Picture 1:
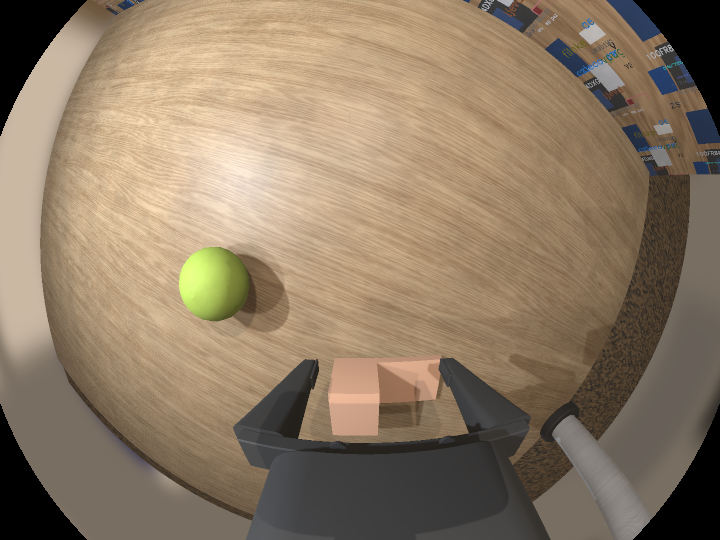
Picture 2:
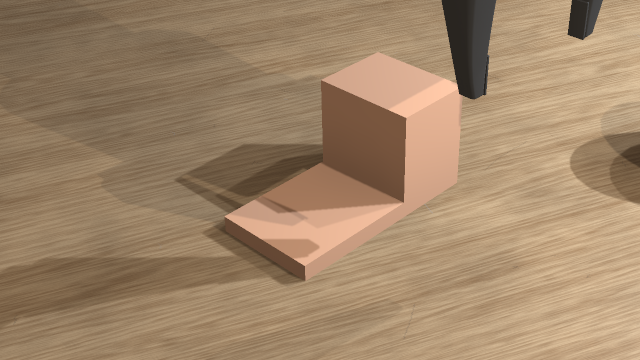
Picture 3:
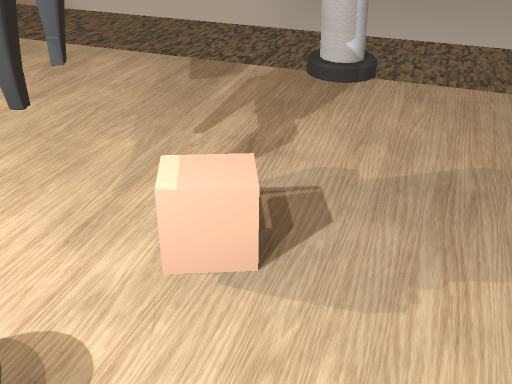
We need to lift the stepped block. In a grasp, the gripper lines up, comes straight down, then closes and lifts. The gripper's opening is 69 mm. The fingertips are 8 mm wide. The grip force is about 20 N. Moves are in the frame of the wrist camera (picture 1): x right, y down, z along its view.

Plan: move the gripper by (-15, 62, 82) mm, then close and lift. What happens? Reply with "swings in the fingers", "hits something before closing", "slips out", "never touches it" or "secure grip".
secure grip
